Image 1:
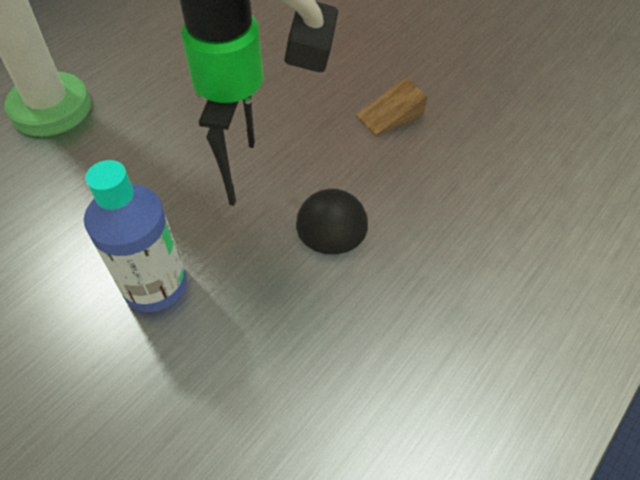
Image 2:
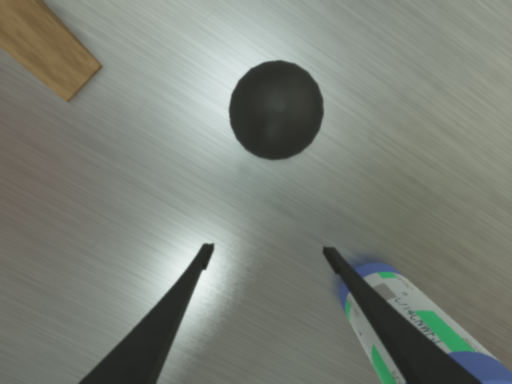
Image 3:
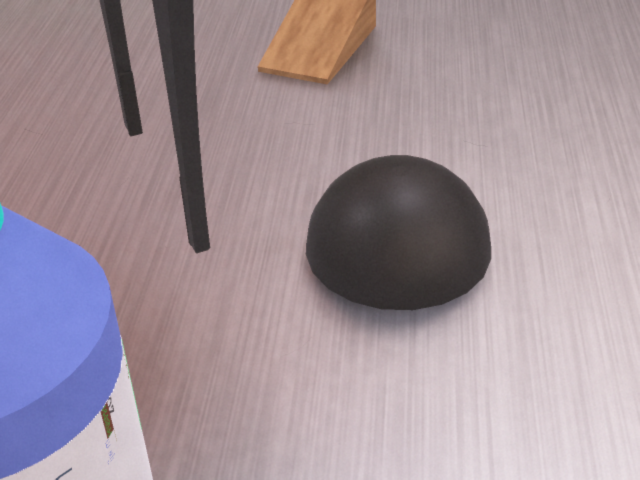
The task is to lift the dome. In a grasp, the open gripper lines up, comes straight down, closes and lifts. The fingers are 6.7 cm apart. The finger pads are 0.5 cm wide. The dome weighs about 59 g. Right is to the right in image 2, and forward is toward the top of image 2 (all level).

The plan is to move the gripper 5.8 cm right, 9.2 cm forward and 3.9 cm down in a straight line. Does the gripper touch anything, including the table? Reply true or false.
true
